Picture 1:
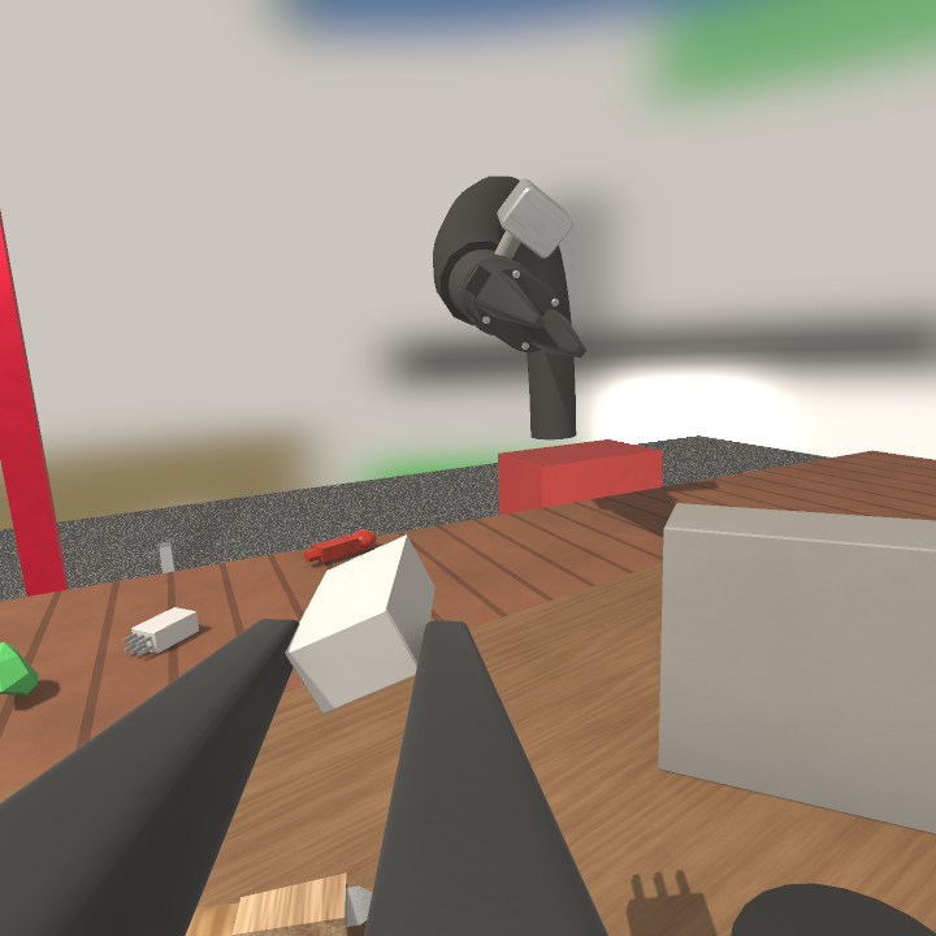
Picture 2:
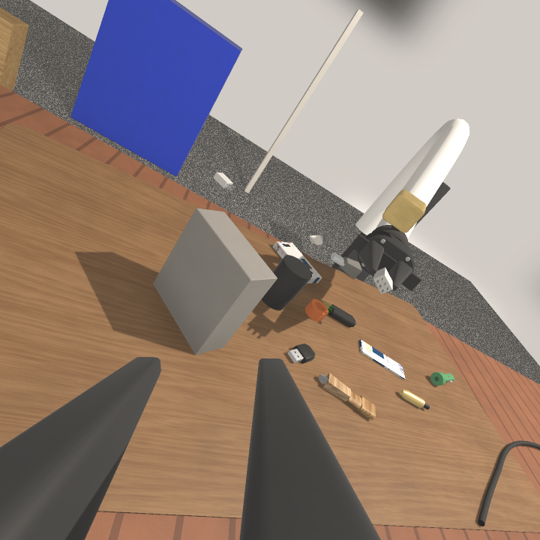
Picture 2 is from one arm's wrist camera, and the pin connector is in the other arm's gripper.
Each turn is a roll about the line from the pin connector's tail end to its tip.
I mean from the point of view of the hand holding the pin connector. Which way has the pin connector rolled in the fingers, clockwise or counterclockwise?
counterclockwise
